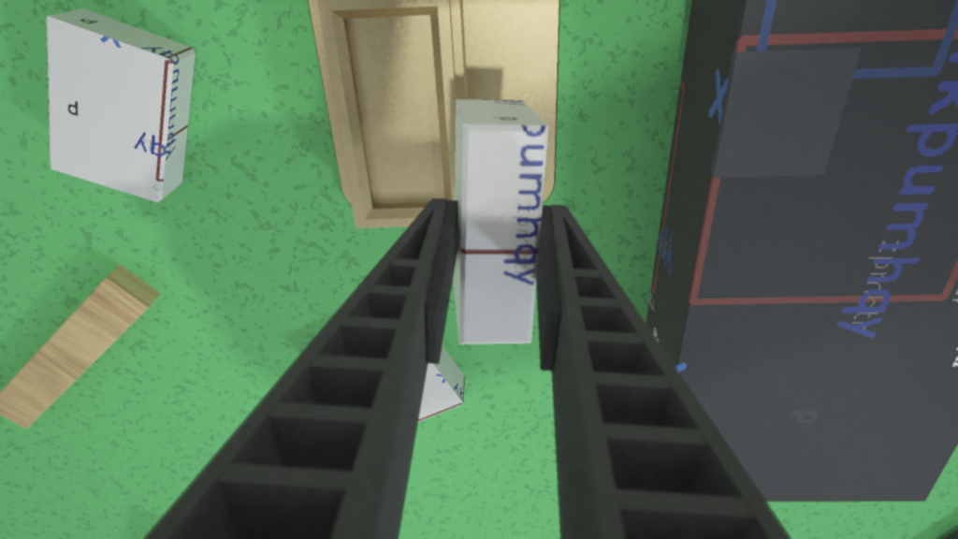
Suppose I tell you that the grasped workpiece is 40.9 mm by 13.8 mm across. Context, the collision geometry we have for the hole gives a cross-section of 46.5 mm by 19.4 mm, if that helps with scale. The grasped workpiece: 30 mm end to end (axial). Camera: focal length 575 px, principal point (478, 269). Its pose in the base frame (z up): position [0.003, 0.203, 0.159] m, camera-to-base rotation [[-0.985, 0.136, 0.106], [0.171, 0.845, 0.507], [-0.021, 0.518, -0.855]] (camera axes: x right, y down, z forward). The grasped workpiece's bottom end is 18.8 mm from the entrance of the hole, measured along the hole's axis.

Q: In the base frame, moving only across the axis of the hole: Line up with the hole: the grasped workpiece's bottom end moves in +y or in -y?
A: -y
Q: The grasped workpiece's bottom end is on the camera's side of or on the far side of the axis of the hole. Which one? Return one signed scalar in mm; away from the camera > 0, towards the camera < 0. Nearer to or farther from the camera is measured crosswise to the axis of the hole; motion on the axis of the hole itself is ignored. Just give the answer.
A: 4.6
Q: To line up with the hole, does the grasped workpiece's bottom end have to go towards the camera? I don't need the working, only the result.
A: Yes
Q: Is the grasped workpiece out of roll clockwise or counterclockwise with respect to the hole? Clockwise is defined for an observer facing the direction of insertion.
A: Clockwise
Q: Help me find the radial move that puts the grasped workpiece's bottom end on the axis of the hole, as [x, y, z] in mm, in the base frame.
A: [19.4, -13.6, 0.0]
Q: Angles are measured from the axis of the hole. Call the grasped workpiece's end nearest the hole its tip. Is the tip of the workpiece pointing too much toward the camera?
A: No
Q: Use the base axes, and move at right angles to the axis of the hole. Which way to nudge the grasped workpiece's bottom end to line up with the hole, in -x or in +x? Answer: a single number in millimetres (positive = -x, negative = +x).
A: -19.4
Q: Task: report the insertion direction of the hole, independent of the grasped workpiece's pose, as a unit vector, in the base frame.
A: [0.00, 0.00, -1.00]
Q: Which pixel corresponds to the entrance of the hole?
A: (397, 123)
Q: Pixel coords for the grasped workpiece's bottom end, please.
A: (485, 194)
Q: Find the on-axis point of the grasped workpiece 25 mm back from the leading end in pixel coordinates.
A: (497, 235)
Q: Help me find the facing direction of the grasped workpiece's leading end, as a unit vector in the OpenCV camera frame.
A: [-0.08, -0.41, 0.91]
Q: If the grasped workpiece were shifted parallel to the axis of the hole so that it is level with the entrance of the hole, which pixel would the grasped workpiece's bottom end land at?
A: (486, 163)
